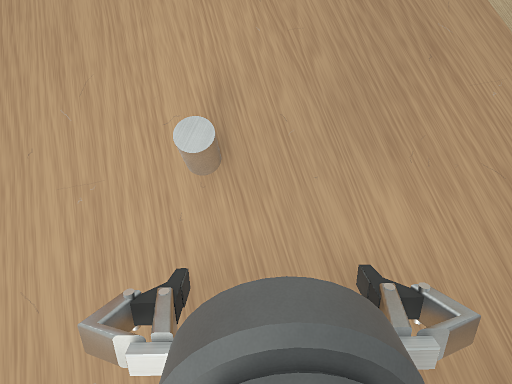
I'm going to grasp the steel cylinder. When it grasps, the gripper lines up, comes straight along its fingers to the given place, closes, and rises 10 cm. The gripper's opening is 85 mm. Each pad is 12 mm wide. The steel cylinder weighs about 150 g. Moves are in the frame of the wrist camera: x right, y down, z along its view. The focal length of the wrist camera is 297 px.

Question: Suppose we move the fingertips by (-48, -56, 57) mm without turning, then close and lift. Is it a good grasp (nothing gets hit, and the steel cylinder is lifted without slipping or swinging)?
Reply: No.

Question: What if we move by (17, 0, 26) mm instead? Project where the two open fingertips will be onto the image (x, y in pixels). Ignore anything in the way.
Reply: (228, 265) and (371, 262)

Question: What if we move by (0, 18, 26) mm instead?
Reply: (199, 296) and (342, 293)

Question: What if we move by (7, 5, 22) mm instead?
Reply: (210, 276) and (357, 273)

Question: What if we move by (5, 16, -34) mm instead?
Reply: (182, 345) and (399, 340)
